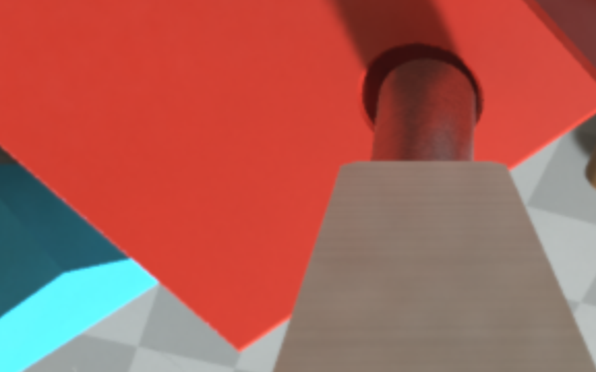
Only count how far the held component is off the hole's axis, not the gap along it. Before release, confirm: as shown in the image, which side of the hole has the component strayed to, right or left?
Right

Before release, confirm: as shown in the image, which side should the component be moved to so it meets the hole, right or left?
Left
